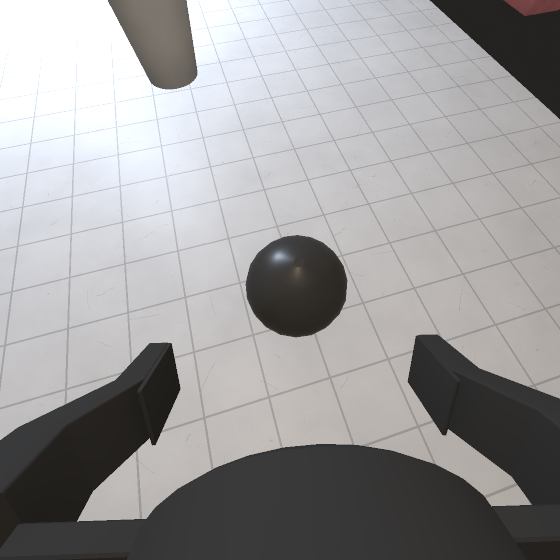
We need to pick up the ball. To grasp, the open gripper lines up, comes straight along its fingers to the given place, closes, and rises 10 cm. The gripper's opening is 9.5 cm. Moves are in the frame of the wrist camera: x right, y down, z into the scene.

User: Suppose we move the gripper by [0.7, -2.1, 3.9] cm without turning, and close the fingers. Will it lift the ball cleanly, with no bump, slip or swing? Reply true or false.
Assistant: false

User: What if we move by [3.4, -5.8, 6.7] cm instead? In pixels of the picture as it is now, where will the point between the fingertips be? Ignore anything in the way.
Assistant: [341, 242]
